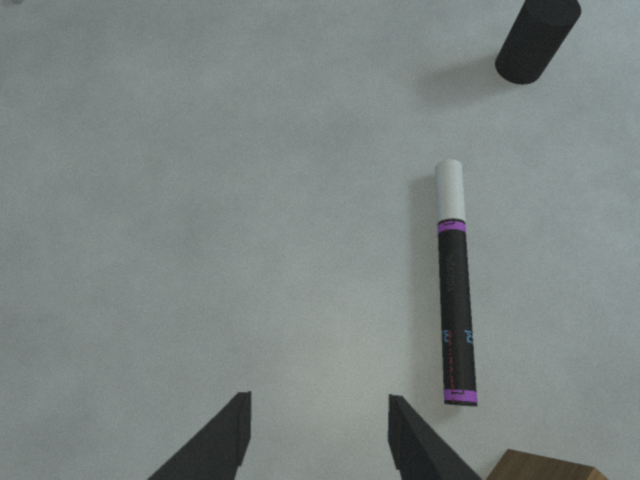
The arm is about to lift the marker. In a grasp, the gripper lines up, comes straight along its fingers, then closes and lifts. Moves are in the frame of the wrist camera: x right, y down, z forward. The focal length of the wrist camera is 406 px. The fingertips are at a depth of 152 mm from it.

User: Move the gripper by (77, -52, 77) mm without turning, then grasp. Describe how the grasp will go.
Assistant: It's held firmly, and lifts cleanly.

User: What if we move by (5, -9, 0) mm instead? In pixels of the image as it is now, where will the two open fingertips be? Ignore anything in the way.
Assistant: (264, 390) and (401, 393)

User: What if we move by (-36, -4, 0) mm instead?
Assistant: (155, 403) and (291, 406)

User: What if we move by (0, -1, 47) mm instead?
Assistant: (267, 370) and (371, 372)

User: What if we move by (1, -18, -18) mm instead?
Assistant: (245, 384) and (400, 387)
